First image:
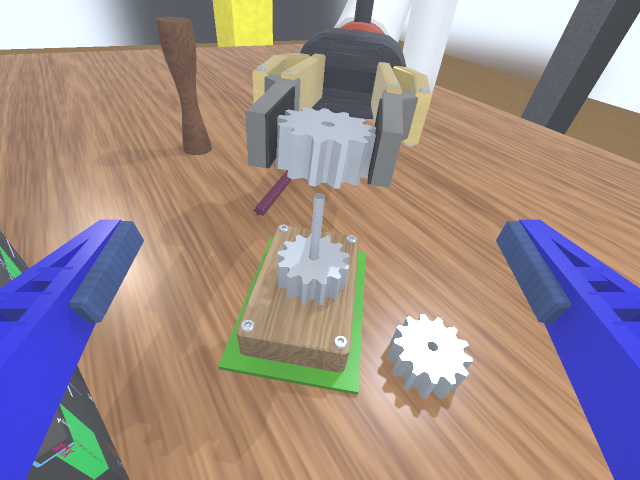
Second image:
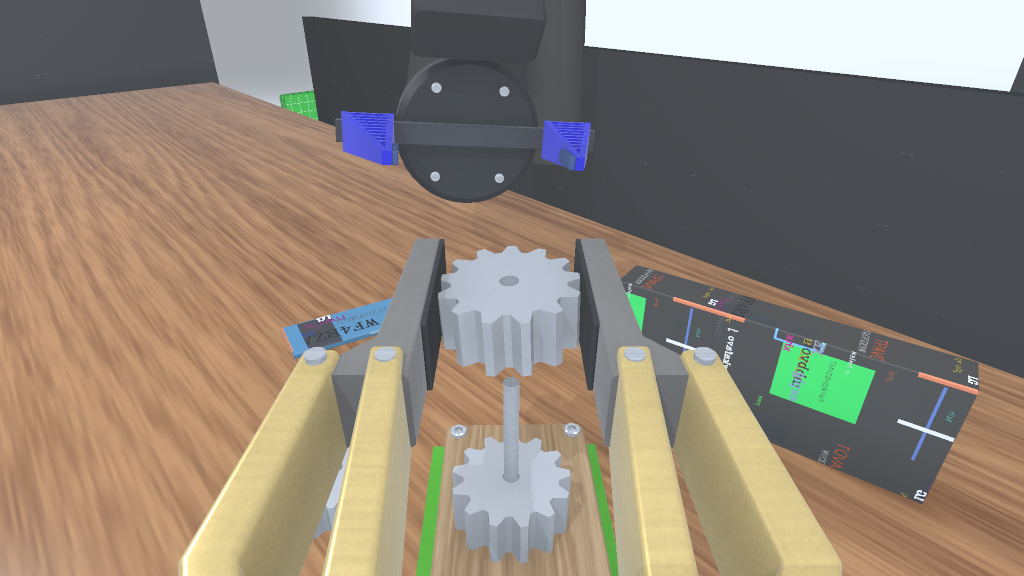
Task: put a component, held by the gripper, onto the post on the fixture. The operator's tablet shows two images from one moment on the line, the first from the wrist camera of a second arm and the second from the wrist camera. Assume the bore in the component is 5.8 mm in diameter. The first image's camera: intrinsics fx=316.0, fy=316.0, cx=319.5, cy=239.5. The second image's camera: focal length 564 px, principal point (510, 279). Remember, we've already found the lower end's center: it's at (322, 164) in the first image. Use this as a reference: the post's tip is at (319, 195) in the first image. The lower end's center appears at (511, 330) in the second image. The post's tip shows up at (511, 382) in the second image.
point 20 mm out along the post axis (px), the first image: (323, 158)
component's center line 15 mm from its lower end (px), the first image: (326, 131)
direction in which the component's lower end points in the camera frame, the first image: [-0.13, 0.78, 0.62]
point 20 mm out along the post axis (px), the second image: (511, 329)
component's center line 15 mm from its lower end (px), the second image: (509, 289)
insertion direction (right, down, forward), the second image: [0.00, 0.88, 0.48]
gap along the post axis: 18.1 mm
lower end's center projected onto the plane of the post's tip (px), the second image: (511, 378)
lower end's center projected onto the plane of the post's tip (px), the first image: (318, 198)

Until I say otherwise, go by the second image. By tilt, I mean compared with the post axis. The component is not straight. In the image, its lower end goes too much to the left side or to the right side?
right

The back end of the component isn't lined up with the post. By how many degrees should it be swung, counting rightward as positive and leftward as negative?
+2°

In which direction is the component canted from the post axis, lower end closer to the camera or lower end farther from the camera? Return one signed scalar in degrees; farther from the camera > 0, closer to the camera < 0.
+4

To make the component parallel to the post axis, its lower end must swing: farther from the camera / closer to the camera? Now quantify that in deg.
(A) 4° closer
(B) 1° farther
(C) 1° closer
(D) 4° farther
A

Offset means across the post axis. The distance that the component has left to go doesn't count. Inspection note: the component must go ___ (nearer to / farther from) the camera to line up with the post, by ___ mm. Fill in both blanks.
Nearer to, 2.0 mm

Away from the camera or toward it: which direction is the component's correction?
Toward the camera.

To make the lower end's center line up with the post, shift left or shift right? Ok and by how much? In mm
0.0 mm

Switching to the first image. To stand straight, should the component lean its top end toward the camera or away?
toward

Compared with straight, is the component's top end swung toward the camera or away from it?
The top end is swung away from the camera.
